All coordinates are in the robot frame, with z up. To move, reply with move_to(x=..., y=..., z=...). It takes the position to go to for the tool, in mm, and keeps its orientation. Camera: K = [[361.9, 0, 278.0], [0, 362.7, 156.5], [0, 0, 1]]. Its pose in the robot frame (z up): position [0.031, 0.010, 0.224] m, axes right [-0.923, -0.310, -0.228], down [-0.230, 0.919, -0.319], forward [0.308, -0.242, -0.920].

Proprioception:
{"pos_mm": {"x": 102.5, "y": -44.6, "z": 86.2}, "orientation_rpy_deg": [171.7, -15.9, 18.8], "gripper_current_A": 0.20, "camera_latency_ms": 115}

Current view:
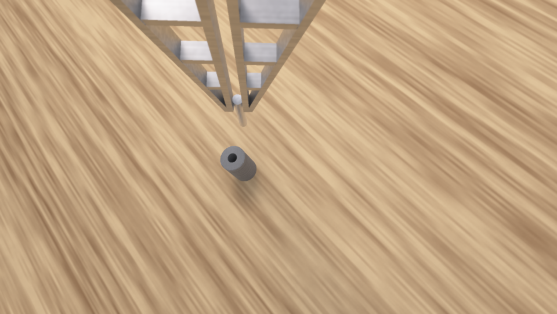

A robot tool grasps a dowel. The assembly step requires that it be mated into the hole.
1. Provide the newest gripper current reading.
0.20 A
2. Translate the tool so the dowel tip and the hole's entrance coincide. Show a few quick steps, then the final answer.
Now at {"x": 102.5, "y": -44.6, "z": 86.2}
Move by {"x": 8.4, "y": 16.8, "z": -20.0}
x: 102.5 + 8.4 = 110.9
y: -44.6 + 16.8 = -27.8
z: 86.2 - 20.0 = 66.2
Final answer: move_to(x=110.9, y=-27.8, z=66.2)
